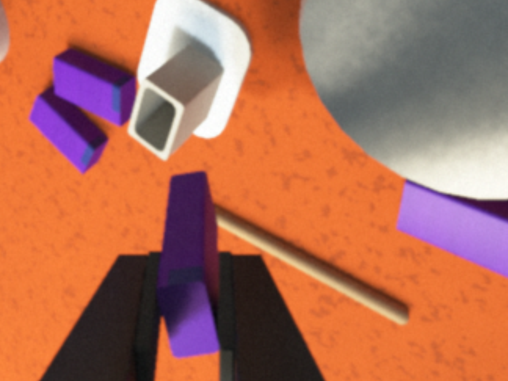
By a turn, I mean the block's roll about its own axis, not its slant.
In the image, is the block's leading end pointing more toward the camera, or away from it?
Away
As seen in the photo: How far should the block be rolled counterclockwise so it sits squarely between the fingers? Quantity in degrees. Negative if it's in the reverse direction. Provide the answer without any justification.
-10
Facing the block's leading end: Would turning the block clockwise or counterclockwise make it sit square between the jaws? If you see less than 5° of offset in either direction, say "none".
Counterclockwise
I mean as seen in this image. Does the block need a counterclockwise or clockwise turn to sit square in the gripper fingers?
Clockwise
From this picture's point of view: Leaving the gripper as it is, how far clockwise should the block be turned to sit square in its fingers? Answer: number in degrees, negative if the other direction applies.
10
